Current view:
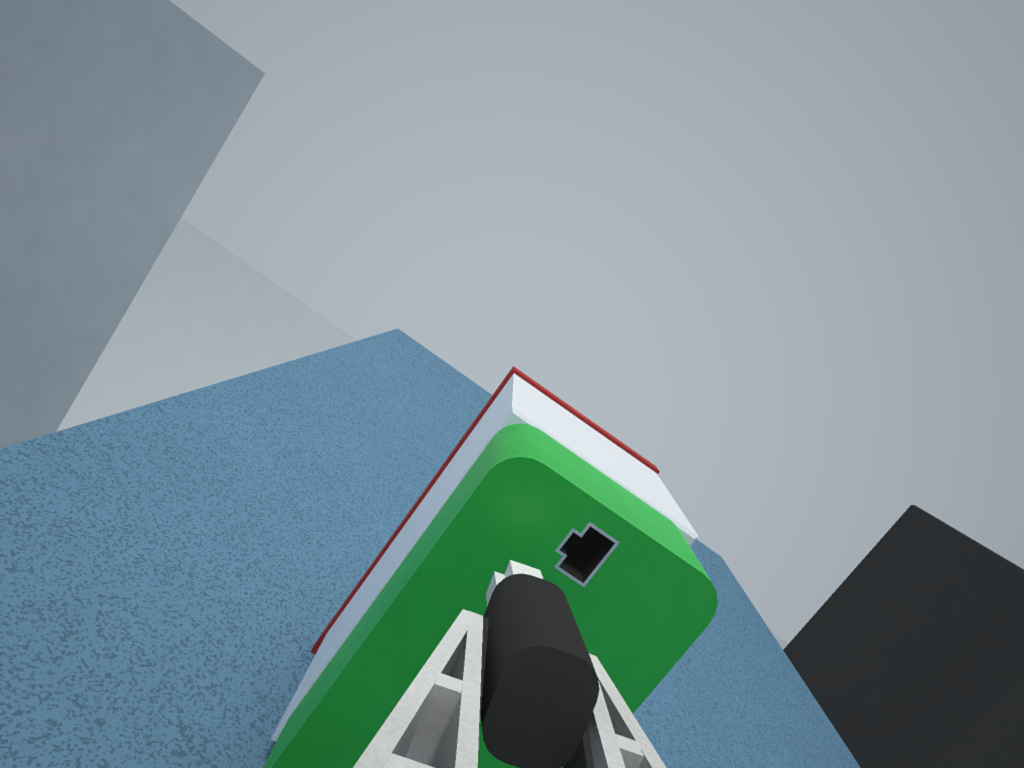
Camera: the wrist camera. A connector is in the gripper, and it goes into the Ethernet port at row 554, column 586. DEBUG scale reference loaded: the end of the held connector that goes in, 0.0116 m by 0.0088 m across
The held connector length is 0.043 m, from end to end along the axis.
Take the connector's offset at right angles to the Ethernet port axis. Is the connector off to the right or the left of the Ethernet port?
It's off to the left.
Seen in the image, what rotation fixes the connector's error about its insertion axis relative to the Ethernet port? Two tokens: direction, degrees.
clockwise 15
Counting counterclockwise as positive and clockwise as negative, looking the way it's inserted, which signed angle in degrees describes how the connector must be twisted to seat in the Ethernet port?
-15°
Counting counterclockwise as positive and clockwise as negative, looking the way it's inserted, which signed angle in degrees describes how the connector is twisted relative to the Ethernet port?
15°
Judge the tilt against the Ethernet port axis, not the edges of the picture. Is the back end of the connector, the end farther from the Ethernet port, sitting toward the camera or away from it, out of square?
Toward the camera
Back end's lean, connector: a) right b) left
a
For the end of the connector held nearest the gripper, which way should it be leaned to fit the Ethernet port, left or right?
left
